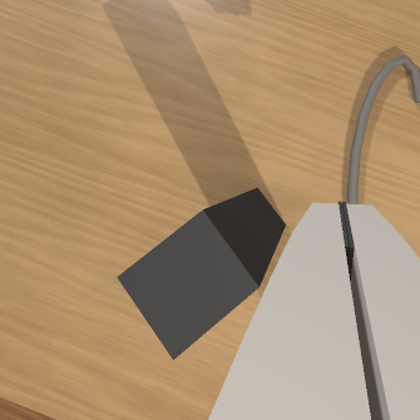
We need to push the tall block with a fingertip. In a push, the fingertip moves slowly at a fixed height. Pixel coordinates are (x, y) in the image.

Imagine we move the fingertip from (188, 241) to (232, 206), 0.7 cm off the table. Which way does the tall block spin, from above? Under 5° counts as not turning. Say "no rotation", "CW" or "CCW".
CW
